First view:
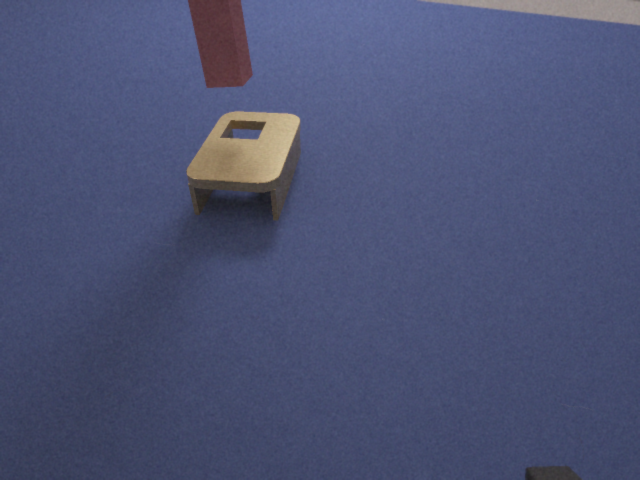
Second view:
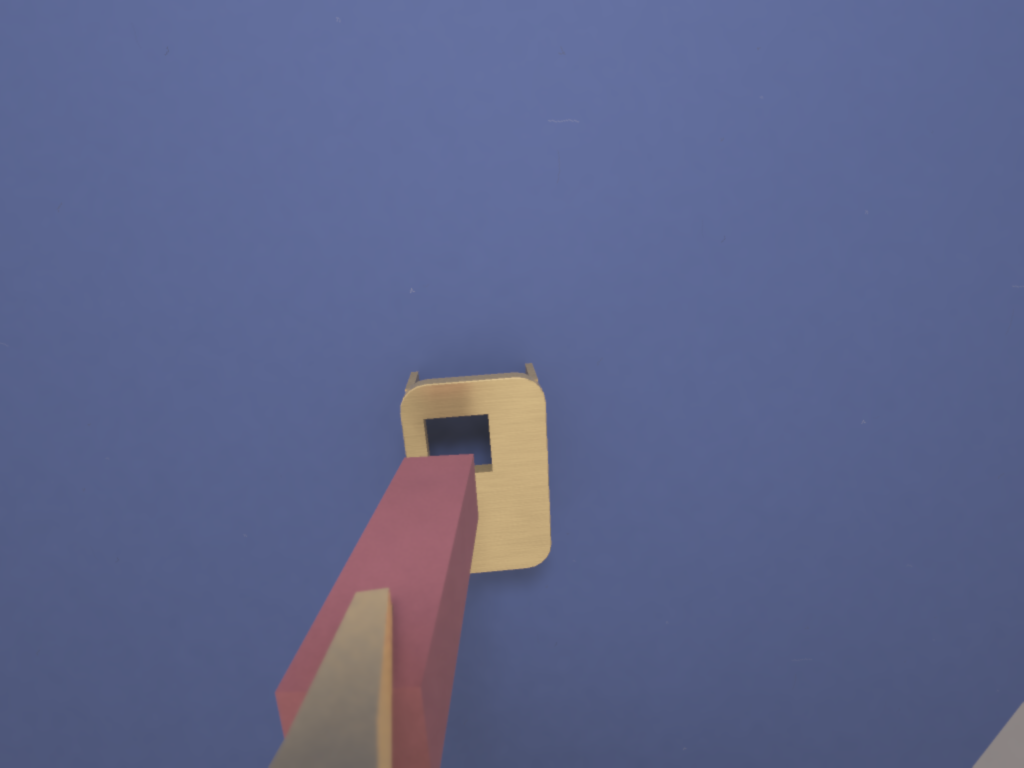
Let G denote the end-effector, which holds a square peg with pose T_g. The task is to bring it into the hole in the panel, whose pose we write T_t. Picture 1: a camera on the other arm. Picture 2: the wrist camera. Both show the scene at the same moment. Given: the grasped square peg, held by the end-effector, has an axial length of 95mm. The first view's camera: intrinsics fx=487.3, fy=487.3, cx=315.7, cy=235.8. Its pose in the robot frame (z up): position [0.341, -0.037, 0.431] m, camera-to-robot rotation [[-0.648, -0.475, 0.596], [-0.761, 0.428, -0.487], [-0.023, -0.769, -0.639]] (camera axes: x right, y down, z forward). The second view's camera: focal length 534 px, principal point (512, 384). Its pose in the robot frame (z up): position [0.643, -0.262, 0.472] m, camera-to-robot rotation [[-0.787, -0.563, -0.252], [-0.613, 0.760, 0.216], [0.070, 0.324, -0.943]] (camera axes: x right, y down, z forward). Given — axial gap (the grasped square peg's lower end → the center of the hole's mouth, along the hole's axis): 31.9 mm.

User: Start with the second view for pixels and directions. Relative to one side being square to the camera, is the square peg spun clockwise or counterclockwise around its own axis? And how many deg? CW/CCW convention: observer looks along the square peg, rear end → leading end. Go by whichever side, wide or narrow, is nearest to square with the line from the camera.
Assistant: 22 deg counterclockwise
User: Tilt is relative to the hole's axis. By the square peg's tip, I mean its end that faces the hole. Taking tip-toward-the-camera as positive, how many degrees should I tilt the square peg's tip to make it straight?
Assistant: 4 degrees
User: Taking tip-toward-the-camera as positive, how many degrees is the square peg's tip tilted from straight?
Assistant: -4 degrees
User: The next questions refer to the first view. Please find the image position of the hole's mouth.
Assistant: (243, 129)
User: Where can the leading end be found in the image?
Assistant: (230, 81)
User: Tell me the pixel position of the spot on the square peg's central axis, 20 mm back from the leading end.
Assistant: (223, 47)
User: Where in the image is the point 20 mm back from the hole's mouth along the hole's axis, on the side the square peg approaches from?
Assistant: (240, 100)
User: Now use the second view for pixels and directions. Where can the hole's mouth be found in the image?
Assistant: (458, 445)
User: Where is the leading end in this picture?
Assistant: (442, 487)
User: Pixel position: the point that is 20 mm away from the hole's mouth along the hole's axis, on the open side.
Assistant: (457, 470)
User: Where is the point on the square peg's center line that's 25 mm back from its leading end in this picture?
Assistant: (429, 525)
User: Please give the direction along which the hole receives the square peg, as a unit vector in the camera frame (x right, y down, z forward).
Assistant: [-0.07, -0.32, 0.94]
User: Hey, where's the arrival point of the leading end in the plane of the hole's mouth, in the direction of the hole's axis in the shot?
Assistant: (446, 445)
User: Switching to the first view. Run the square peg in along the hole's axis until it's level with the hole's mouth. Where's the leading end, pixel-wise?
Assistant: (236, 128)
